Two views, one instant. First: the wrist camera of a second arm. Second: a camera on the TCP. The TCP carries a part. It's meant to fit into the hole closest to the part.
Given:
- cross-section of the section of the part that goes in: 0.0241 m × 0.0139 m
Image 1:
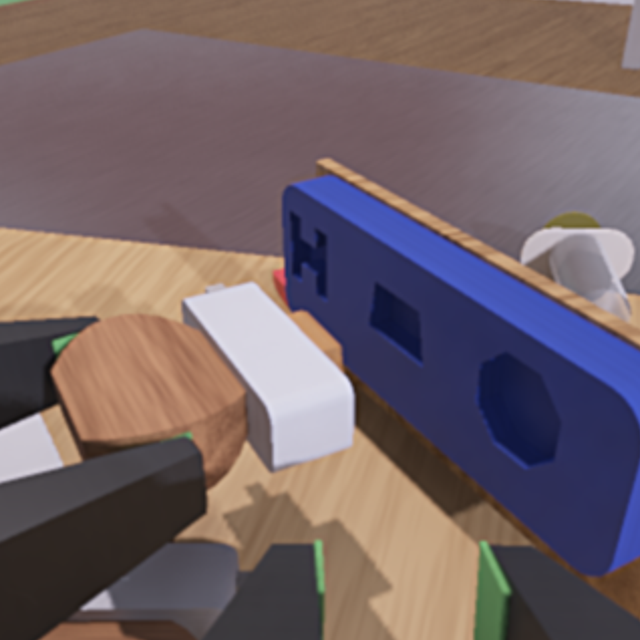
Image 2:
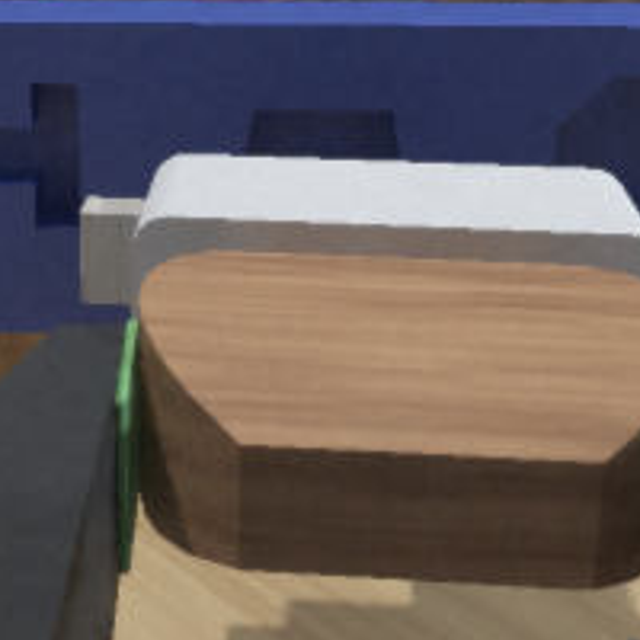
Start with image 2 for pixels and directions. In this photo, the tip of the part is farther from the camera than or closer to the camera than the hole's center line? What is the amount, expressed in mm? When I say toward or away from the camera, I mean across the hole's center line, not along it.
closer, 1.5 mm

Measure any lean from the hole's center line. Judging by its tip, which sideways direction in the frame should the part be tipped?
Left

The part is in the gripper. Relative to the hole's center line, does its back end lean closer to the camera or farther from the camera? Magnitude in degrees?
closer, 1°

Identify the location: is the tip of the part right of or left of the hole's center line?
right

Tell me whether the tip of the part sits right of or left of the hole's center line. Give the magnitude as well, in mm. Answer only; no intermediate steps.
right, 6.6 mm

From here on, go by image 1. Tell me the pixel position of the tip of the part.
(322, 351)

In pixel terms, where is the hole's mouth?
(395, 321)

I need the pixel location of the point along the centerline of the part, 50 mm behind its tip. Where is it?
(128, 407)

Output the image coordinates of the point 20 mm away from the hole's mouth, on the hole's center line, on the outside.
(331, 342)

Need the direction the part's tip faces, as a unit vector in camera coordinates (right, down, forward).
[0.90, -0.26, 0.35]

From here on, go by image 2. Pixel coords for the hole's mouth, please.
(321, 160)

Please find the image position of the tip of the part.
(381, 212)

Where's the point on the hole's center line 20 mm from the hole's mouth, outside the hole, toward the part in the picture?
(328, 213)

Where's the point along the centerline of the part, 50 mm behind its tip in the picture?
(406, 427)

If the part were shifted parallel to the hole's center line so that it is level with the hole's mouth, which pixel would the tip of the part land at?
(365, 142)

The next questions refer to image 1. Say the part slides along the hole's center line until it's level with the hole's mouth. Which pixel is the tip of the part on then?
(409, 322)
